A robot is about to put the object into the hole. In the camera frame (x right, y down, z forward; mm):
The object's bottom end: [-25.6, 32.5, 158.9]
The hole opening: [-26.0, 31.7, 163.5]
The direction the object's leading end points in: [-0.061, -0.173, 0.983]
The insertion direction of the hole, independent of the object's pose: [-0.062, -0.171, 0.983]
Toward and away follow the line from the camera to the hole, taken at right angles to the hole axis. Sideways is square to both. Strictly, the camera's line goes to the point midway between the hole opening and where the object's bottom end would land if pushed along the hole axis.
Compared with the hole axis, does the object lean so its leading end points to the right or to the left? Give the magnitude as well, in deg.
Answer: 0°

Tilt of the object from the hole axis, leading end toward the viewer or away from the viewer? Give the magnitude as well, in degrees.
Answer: 0°

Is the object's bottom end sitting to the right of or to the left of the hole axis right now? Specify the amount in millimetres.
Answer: 0 mm
